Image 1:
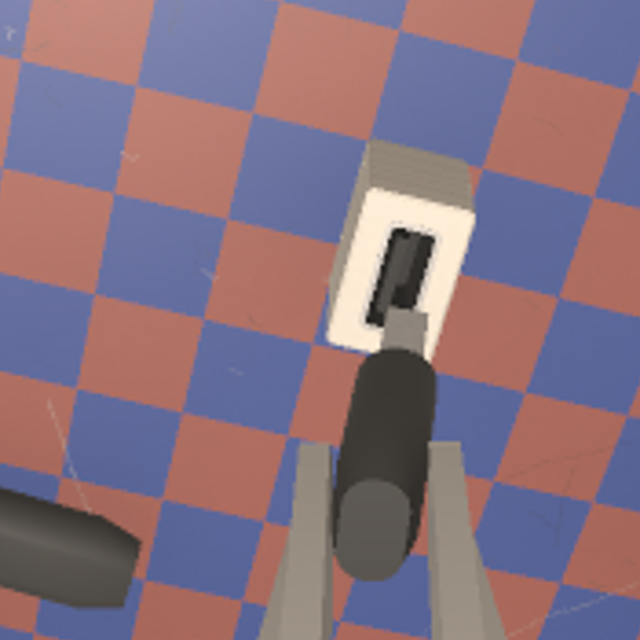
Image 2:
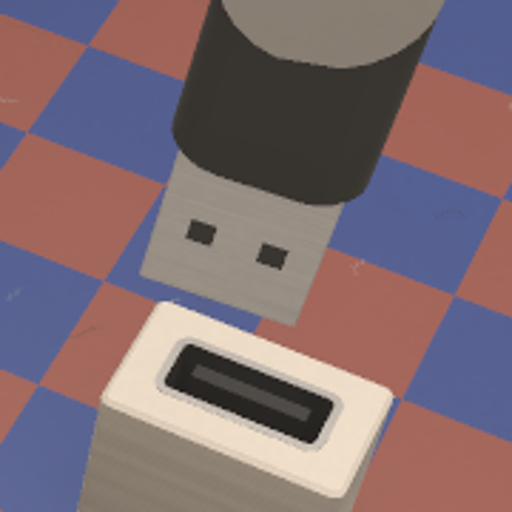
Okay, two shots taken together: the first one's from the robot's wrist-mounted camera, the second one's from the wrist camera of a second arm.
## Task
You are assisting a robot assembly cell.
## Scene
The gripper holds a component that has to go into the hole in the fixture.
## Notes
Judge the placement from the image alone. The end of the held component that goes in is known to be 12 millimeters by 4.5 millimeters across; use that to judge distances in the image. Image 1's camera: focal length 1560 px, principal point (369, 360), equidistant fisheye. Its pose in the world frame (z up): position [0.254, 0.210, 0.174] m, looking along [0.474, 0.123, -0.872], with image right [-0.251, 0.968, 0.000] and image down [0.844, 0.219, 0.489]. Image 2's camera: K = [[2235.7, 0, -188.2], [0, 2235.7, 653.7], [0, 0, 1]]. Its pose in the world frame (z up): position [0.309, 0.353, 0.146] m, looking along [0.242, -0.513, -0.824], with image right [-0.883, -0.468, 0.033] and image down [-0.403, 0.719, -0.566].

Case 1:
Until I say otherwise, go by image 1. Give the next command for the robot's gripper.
Swing the component's back end 5 deg right and 5 deg away from the camera, pivoting on its tip. Twist it 8 deg clockwise, as seen from its back end. Move the component 0.41 cm towards the camera. Then slide it straight in.
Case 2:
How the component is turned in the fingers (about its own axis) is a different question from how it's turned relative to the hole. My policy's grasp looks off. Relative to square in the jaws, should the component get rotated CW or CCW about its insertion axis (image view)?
CCW
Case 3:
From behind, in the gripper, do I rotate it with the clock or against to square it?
against
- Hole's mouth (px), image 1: (400, 280)
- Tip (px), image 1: (401, 359)
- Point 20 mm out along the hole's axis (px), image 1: (403, 367)
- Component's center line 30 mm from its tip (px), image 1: (378, 497)
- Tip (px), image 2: (222, 284)
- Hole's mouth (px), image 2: (248, 393)
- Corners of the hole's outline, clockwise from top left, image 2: (186, 342), (336, 402), (313, 446), (161, 384)
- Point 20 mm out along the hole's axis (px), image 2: (303, 205)
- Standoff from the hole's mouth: 1.09 cm
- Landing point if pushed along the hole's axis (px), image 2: (196, 383)
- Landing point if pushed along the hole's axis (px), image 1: (399, 312)
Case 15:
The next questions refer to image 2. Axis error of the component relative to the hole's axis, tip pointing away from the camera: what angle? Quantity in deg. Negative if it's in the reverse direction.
-5
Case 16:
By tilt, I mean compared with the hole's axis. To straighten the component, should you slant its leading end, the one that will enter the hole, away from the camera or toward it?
away
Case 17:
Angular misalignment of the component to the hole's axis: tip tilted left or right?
Left
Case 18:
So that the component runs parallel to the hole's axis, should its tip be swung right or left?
Right
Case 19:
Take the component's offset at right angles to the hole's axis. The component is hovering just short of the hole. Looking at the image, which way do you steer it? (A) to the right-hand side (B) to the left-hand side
A
